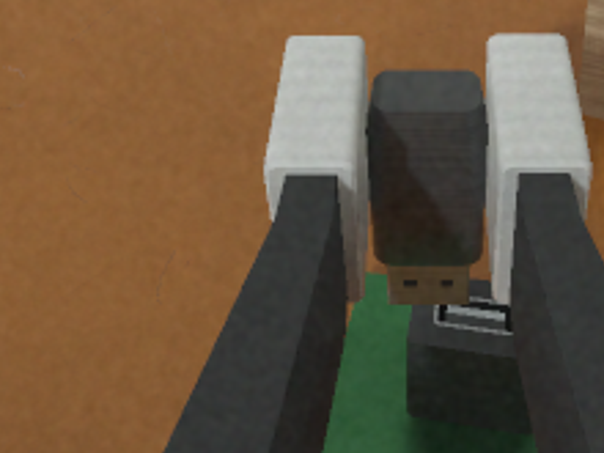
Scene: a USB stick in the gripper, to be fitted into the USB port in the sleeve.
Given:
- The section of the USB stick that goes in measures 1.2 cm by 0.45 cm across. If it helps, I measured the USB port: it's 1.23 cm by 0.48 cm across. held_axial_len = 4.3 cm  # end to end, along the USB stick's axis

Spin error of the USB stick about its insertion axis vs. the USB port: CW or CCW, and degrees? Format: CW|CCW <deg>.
CCW 8
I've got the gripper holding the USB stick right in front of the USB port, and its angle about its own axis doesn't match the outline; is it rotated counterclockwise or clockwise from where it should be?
It's rotated 8° counterclockwise from where it should be.
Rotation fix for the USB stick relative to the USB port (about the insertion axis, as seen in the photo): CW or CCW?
CW
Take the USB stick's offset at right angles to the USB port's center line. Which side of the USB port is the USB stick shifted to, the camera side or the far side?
The camera side, 7 mm.
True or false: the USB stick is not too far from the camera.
True
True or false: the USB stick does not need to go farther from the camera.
False
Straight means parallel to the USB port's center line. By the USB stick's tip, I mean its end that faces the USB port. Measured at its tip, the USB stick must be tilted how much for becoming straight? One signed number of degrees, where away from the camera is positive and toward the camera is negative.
-9°
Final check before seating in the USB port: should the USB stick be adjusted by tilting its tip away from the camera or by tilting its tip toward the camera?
It should be adjusted by tilting its tip 9° toward the camera.
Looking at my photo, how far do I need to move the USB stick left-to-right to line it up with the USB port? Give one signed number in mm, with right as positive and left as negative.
+7 mm
